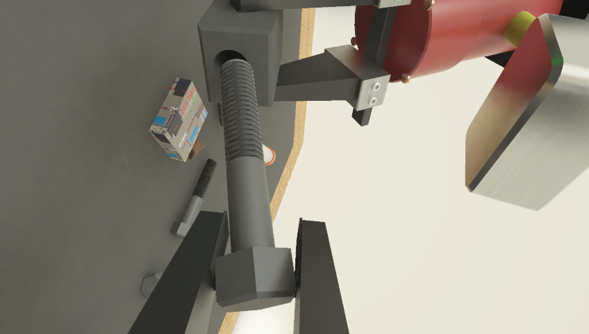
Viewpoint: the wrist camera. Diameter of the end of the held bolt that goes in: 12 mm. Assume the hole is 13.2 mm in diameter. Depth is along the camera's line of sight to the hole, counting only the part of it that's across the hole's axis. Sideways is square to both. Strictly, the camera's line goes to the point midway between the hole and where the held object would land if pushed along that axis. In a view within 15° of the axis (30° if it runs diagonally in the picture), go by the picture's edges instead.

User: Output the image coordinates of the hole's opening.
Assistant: (231, 67)
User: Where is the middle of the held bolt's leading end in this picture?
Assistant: (236, 70)
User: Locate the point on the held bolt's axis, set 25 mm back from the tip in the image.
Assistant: (241, 125)
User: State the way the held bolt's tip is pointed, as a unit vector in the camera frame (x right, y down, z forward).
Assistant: [-0.15, -0.86, 0.49]
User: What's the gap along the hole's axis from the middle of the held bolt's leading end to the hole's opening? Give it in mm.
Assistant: 2.0 mm
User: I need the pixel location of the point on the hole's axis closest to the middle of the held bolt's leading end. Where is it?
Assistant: (230, 69)
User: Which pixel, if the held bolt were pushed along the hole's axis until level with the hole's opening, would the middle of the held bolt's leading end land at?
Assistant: (237, 68)
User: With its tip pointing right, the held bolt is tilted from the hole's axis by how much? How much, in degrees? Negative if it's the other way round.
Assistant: -18
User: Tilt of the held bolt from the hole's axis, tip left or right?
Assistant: left
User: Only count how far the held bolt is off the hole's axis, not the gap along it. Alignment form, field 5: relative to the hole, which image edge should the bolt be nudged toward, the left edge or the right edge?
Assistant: Left edge
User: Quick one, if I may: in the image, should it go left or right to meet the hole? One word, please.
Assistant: left
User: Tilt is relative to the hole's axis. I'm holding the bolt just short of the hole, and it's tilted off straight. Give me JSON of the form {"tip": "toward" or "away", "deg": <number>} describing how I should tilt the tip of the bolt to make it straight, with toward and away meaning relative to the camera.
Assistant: {"tip": "away", "deg": 10}
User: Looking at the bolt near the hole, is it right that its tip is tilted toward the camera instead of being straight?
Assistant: Yes
